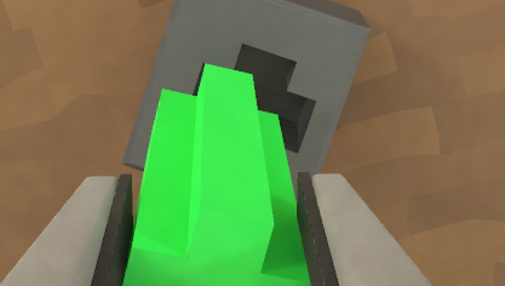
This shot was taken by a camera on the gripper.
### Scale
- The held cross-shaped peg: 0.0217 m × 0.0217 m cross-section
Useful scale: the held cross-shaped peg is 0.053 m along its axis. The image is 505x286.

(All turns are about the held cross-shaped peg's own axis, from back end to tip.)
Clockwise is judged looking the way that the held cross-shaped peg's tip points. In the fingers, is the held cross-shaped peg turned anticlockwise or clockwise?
clockwise

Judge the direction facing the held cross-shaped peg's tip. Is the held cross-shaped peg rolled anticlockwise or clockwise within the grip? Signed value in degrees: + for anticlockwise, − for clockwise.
14
